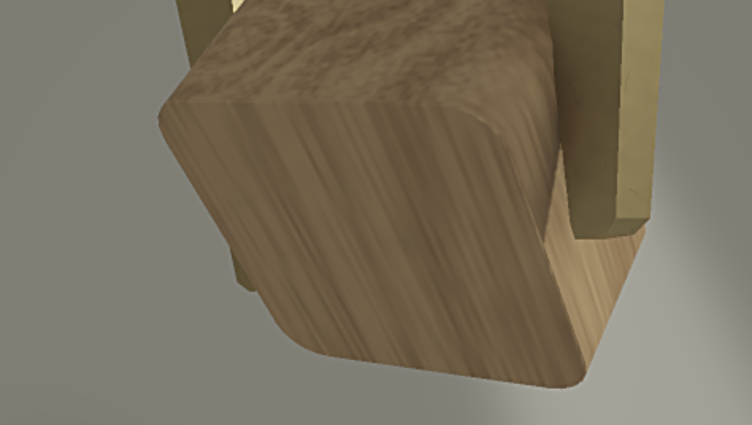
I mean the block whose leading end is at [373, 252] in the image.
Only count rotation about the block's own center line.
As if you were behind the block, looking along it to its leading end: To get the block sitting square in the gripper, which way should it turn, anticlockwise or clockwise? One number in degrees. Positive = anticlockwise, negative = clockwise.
-18
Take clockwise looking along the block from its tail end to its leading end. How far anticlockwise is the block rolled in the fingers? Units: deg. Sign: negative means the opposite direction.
18
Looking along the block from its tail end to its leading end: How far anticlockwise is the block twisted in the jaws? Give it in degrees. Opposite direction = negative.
18
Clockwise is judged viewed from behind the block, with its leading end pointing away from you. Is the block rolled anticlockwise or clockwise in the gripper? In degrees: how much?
18° anticlockwise
